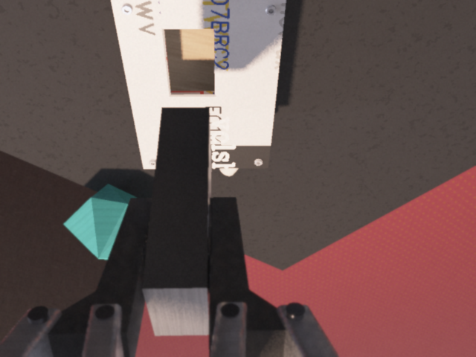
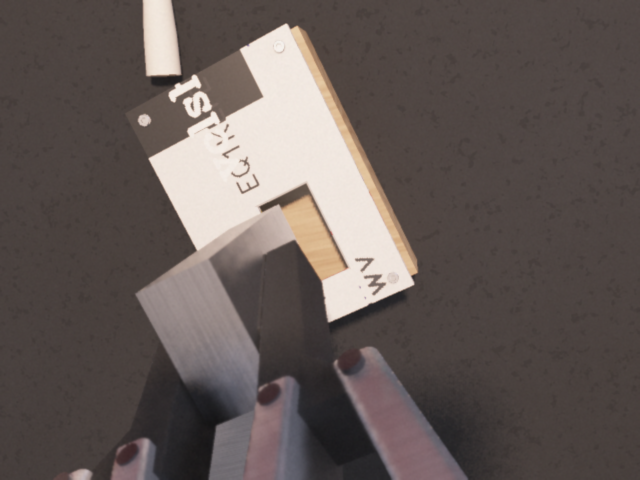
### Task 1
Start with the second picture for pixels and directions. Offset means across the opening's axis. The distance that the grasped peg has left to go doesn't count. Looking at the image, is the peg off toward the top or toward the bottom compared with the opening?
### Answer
It's off toward the top of the image.
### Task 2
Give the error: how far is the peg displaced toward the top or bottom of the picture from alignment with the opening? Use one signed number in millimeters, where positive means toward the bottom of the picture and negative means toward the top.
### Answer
-1 mm
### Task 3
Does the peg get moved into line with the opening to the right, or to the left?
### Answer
right
